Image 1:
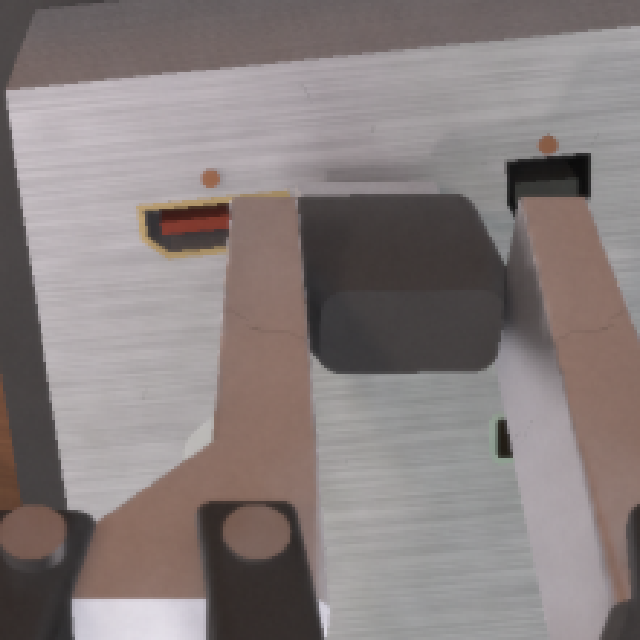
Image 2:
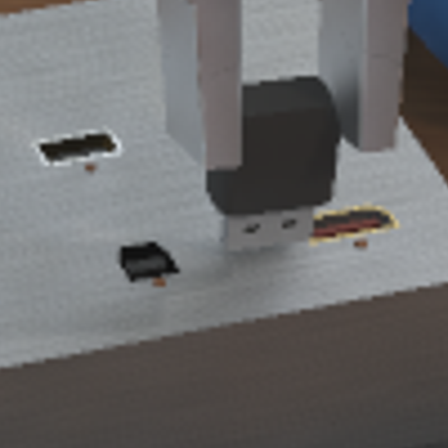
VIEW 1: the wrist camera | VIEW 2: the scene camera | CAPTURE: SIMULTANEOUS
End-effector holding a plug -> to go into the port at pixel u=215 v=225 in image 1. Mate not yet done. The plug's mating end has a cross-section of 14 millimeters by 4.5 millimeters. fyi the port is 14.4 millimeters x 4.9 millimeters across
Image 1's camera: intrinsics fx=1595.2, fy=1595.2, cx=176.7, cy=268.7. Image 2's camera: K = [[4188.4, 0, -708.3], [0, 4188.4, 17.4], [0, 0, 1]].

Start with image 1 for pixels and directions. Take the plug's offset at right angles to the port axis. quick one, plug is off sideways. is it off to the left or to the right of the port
to the right
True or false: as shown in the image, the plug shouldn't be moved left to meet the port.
False
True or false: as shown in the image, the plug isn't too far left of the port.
True
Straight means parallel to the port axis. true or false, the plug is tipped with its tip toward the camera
true
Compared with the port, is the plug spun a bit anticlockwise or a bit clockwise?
clockwise
